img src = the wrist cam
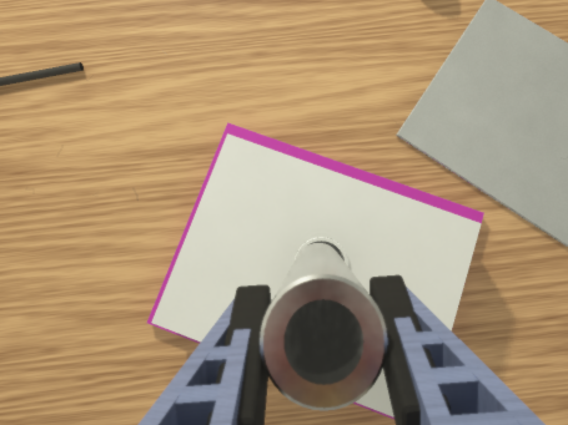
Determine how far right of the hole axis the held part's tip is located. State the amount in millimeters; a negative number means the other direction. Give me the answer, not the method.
-1.2
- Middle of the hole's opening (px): (321, 265)
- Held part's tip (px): (318, 266)
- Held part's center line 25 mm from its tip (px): (319, 273)
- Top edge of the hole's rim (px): (321, 240)
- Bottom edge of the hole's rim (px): (321, 290)
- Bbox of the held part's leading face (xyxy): [295, 242, 341, 291]
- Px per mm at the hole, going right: 2.4
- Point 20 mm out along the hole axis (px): (322, 269)
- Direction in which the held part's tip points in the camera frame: [0.00, 0.20, 0.98]

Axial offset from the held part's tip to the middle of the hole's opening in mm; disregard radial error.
Unclear when looking along the axis: about 0 to 19 mm. A look from the side would settle it.
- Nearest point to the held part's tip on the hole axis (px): (321, 266)
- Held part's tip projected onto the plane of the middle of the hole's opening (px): (318, 265)
